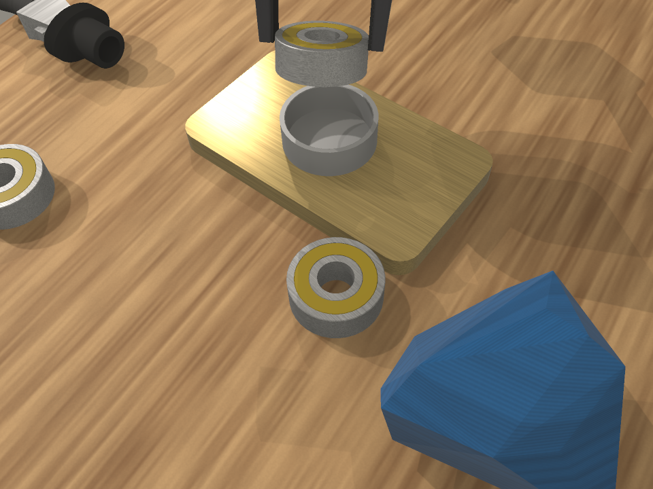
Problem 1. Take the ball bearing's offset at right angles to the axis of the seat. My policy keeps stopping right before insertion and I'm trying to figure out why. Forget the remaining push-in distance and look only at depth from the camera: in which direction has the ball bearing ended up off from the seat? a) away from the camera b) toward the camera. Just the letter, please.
a
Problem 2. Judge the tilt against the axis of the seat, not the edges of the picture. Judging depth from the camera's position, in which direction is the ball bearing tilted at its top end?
Away from the camera's position
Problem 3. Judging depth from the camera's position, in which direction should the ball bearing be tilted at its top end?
Toward the camera's position
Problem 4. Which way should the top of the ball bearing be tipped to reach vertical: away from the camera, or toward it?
toward
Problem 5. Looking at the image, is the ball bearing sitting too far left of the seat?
Yes
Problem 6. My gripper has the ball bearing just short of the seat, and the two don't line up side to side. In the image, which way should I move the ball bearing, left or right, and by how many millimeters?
Right, 2.7 mm
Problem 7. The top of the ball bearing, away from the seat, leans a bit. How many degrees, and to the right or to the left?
4° to the right
